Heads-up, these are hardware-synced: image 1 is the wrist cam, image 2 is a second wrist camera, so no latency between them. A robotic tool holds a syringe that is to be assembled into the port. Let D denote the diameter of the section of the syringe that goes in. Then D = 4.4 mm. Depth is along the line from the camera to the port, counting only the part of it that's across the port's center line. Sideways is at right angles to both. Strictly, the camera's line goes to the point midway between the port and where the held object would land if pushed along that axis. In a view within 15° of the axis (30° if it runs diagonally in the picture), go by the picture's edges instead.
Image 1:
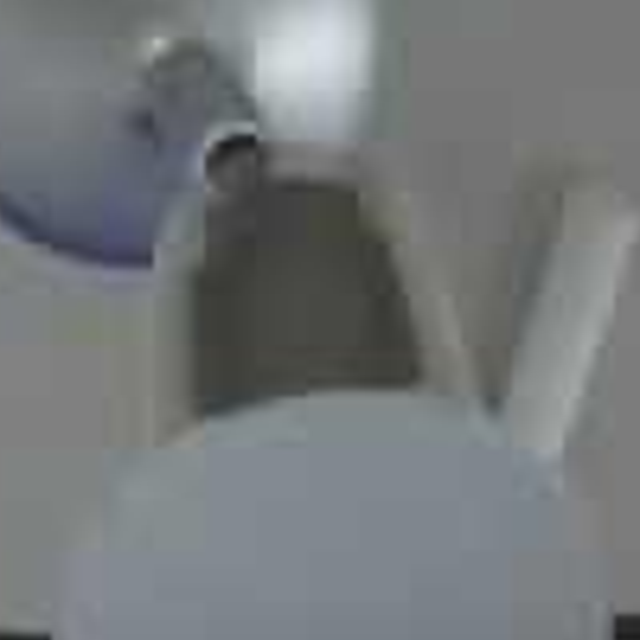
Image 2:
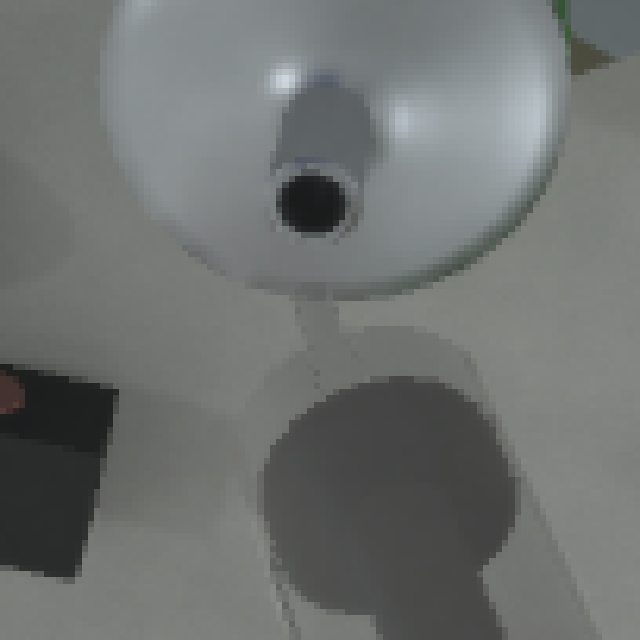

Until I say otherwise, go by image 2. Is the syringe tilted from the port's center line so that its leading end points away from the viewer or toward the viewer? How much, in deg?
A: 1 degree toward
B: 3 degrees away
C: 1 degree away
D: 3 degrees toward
D

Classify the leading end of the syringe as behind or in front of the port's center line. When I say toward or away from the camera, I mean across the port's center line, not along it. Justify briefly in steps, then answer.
Image 2: leading end at (310, 297), port at (312, 204)
Image 1: leading end at (279, 197), port at (239, 165)
Let g be the gap along the axis, d the offset away from image 2's camera, and s the offset to the right in image 2
s ≈ 1.4 mm
In image 2 it looks 8.2 mm out along the axis: 0.47 g + 0.88 d - 0.01 s = 8.2
In image 1 it looks 4.1 mm out along the axis: 0.53 g - 0.48 d - 0.7 s = 4.1
Solving: g = 12.2 mm, d = 2.8 mm
=> Behind

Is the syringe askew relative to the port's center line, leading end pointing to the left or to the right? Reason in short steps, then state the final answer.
Leading end at (310, 297)
30 mm back along its center line: (394, 514)
If it were straight, that would be at (278, 491)
The difference has a component of 118.8 px to the right
At about 12.83 px/mm, that's 118.8 / 12.83 = 9.3 mm
Its tail end leans asin(9.3 / 30) = 18° that way, so its leading end points to the left
=> Left
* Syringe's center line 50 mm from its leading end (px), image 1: (315, 443)
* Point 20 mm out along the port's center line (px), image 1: (307, 274)
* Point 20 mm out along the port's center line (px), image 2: (291, 312)
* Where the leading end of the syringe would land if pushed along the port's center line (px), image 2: (322, 233)
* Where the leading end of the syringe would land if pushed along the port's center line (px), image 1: (239, 134)

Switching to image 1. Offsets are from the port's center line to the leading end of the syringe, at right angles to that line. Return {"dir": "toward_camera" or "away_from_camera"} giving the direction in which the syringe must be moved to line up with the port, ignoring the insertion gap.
{"dir": "away_from_camera"}

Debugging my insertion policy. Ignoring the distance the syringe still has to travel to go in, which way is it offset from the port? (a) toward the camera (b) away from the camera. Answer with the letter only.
a
